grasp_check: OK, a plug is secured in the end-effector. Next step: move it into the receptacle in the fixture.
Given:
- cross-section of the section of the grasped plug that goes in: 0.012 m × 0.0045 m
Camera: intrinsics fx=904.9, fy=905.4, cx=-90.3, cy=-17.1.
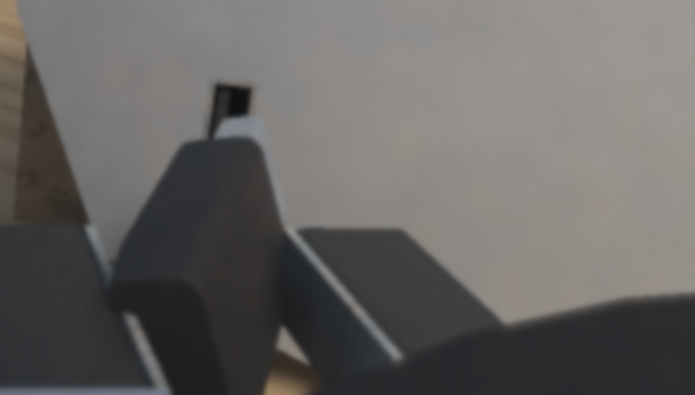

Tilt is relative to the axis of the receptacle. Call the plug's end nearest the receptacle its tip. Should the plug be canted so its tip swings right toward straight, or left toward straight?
Left
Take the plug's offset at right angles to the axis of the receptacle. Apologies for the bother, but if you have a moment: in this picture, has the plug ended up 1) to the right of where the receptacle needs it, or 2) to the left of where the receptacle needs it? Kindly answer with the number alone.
1
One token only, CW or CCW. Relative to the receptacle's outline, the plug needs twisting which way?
CW
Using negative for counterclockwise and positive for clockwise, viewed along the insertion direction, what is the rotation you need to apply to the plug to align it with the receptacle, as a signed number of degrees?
+21°
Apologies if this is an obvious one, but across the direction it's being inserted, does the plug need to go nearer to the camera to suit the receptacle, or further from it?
further
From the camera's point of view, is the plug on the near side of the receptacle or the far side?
The near side.
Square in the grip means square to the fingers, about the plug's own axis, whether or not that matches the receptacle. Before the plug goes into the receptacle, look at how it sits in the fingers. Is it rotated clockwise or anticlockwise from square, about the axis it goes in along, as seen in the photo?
It's rotated anticlockwise from square.
